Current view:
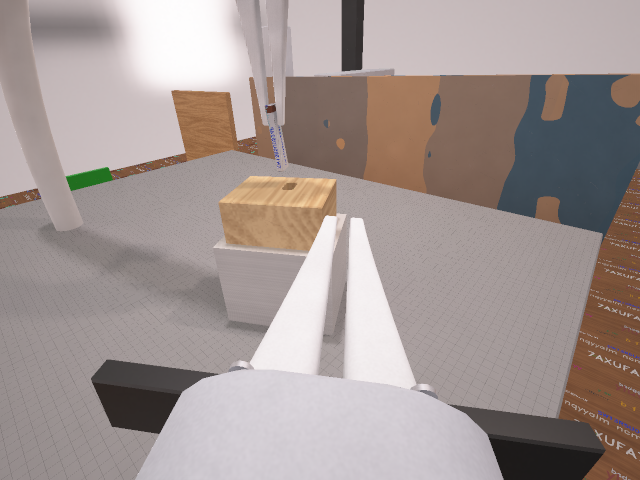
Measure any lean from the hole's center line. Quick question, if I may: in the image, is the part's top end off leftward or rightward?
It is off 6° leftward.

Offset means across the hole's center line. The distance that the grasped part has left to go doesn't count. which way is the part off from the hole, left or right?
left

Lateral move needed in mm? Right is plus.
4.6 mm

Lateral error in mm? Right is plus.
-4.6 mm
